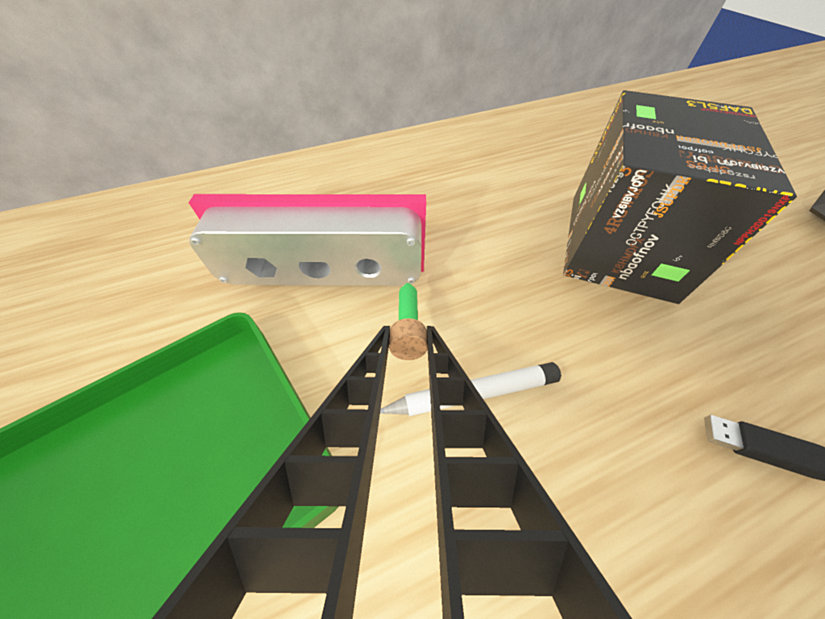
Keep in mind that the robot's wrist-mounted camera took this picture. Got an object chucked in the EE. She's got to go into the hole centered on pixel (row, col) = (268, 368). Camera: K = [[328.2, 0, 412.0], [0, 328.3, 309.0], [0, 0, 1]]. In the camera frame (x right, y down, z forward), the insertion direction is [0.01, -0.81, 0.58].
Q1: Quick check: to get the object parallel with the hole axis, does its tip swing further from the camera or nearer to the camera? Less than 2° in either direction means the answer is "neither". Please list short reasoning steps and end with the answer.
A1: Tip at [408, 285]
30 mm back along its center line: [408, 322]
If it were straight, that would be at [407, 329]
The difference has a component of 6.7 px nearer to the camera
At about 1.06 px/mm, that's 6.7 / 1.06 = 6.3 mm
Its rear end leans asin(6.3 / 30) = 12° that way, so its tip points further from the camera
=> nearer

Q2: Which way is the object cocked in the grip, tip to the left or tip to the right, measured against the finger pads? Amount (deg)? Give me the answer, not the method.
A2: left, 1°

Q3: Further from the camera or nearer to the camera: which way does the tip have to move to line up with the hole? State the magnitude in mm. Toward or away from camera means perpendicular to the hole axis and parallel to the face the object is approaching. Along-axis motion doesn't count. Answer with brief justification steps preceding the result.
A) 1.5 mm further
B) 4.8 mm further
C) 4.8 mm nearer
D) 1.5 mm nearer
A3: Tip at [408, 285], hole at [368, 268]
Gap along the axis ≈ 6.5 mm
Pushed straight in, it lands at [408, 277]
Its miss has a component of 5.6 px further from the camera
Scale that way ≈ 1.16 px/mm
Offset = 5.6 / 1.16 = 4.8 mm
=> C

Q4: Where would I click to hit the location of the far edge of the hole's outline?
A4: [368, 276]

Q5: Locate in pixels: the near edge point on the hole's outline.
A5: [368, 260]

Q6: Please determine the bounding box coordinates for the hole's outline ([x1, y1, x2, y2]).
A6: [356, 260, 379, 276]

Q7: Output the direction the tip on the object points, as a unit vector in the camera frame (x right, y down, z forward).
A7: [-0.01, -0.67, 0.74]
